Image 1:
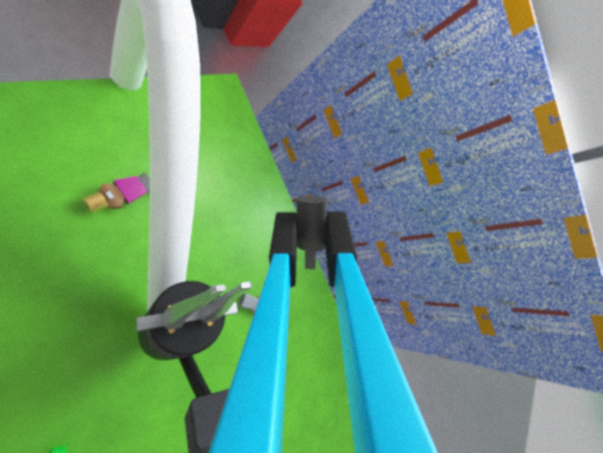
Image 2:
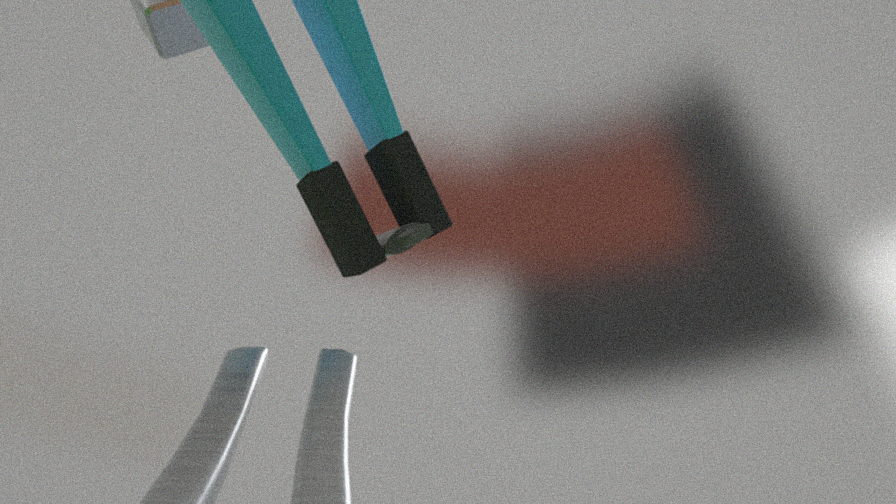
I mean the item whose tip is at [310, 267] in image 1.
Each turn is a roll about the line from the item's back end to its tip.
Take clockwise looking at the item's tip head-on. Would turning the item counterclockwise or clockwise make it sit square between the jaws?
Clockwise
